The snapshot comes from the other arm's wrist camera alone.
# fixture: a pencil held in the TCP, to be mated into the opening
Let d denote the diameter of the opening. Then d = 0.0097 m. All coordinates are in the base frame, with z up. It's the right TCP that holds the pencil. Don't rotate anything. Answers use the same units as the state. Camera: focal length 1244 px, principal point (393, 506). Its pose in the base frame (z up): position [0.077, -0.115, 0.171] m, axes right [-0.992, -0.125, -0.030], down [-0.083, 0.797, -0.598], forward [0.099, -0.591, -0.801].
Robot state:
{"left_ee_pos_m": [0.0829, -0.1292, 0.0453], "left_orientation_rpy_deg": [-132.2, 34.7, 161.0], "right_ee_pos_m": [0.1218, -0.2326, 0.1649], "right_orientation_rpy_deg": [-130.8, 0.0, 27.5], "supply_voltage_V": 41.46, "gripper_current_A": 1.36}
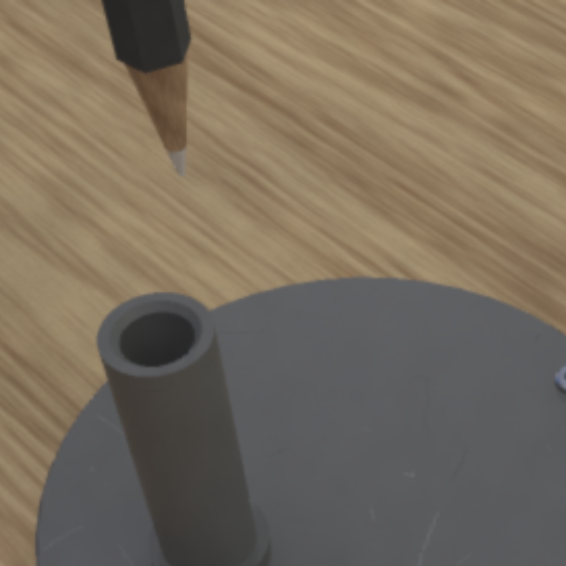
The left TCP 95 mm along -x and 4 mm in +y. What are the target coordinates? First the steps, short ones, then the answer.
Now at [0.0829, -0.1292, 0.0453]
Move by [-0.0950, 0.0040, 0.0000]
x: 0.0829 - 0.0950 = -0.0121
y: -0.1292 + 0.0040 = -0.1252
z: 0.0453 + 0.0000 = 0.0453
So: [-0.0121, -0.1252, 0.0453]
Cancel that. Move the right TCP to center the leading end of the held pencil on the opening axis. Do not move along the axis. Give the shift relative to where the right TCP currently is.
[0.0016, 0.0166, 0.0000]
